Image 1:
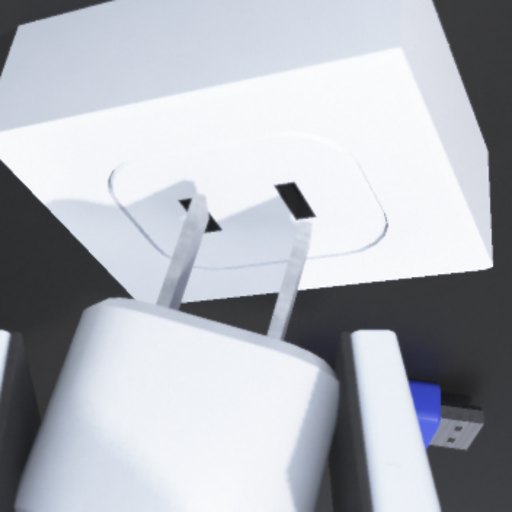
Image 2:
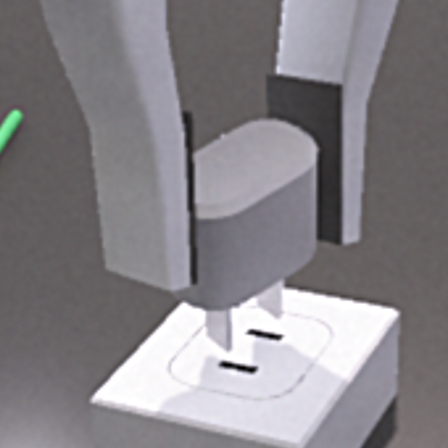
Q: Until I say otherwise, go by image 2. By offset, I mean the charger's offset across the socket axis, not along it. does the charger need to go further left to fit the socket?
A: no

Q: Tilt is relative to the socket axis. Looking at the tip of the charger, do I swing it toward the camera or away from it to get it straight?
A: Toward

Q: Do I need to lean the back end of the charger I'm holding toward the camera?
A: No.

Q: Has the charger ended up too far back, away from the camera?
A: Yes

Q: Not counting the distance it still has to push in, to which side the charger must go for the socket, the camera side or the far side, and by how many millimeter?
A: To the camera side, 3.0 mm.

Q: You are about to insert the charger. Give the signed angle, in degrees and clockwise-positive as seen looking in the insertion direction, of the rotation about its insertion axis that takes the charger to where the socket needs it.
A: -25°

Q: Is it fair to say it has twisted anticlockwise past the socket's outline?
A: No
